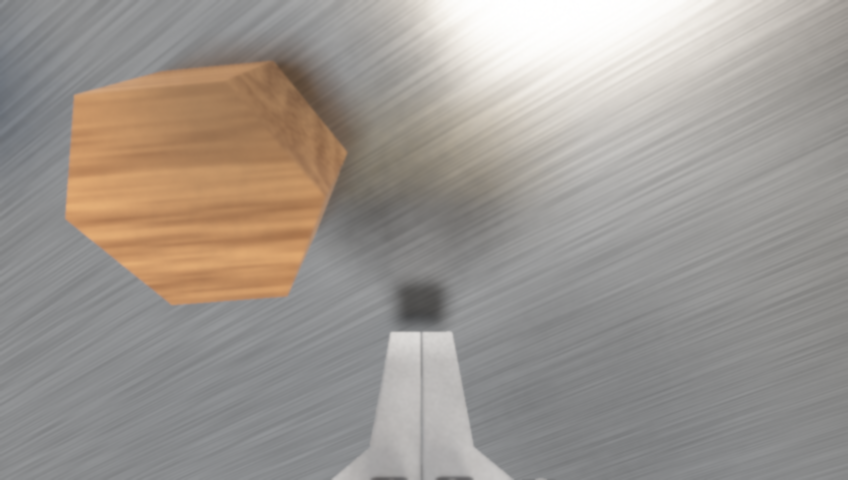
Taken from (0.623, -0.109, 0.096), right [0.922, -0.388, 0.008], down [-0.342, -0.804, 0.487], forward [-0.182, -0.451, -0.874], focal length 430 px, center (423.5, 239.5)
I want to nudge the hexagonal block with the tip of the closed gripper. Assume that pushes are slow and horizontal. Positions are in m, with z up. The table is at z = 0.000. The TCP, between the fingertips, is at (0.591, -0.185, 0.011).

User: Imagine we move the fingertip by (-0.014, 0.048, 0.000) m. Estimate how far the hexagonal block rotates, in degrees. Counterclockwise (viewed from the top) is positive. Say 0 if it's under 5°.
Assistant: 0

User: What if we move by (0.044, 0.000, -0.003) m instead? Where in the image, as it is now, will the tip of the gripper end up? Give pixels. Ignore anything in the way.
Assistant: (582, 295)

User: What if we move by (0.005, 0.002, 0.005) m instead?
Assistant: (435, 360)

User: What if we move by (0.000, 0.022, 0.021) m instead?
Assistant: (379, 359)
